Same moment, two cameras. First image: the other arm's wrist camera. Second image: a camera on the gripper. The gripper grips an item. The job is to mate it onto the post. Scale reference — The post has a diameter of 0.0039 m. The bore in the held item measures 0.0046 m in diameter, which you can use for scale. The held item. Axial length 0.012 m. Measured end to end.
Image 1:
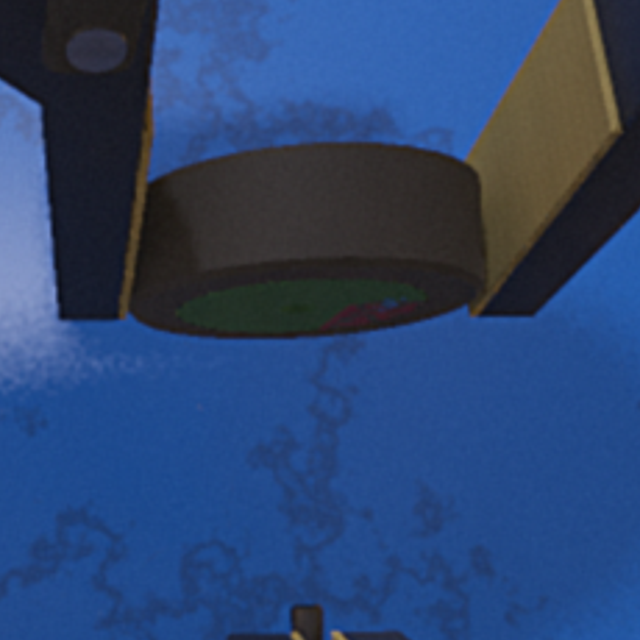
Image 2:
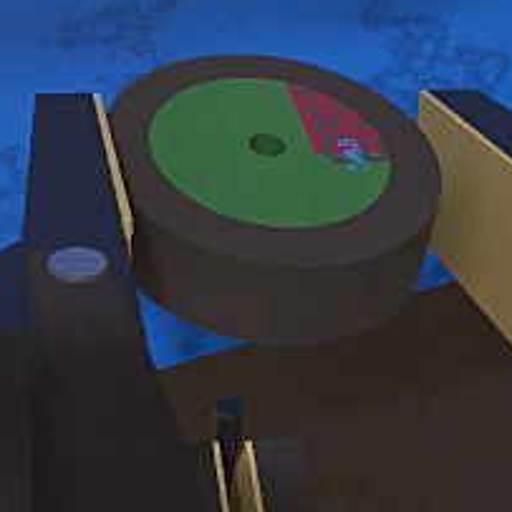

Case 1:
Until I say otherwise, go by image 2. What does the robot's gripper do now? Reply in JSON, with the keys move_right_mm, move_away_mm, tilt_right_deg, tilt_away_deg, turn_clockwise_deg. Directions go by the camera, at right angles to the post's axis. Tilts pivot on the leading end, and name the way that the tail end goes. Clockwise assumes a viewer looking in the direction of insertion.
{"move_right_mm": 0.0, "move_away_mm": -0.2, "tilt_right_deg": 0, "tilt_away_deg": 0, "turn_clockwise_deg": 0}
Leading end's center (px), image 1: (299, 308)
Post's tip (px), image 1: (306, 604)
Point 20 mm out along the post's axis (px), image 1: (302, 433)
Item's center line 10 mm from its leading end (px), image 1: (296, 225)
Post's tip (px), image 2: (229, 405)
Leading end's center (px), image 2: (256, 221)
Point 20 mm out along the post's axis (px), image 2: (244, 306)
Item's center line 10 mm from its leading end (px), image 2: (265, 160)
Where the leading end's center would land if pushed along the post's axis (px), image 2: (229, 405)
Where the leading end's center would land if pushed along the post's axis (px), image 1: (306, 603)
